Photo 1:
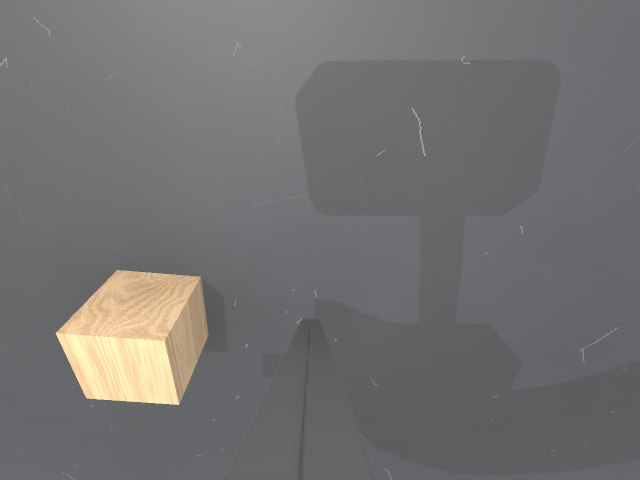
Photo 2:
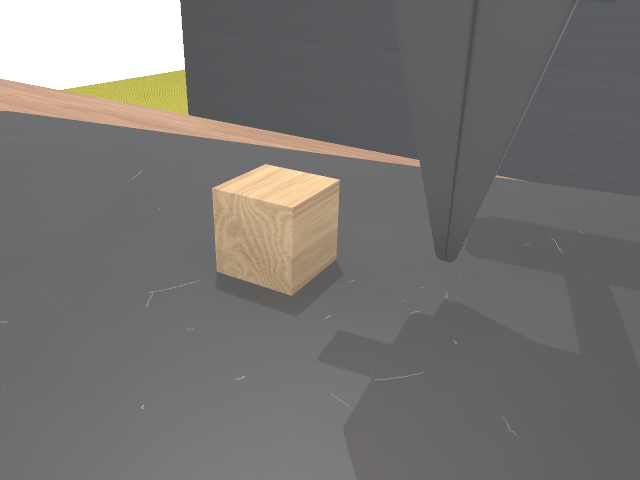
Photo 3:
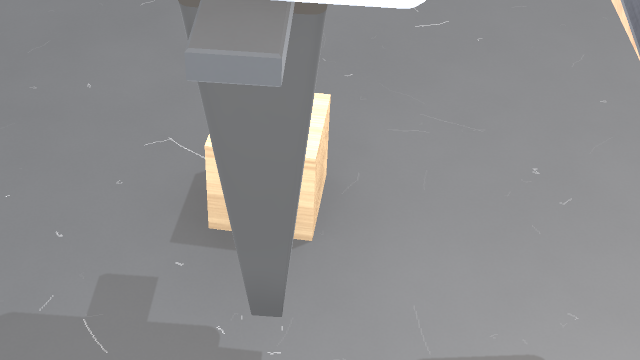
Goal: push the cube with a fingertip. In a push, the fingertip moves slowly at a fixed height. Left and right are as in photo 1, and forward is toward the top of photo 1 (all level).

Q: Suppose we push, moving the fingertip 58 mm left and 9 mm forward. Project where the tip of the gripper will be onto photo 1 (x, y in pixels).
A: (148, 304)

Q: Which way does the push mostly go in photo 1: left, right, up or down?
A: left

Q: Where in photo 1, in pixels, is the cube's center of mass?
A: (146, 334)

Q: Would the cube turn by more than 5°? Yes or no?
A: Yes

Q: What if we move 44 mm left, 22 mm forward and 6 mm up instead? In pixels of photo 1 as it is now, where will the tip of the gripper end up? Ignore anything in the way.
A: (173, 284)

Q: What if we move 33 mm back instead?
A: (313, 381)

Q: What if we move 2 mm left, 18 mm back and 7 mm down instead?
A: (307, 344)

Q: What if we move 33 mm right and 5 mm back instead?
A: (399, 334)
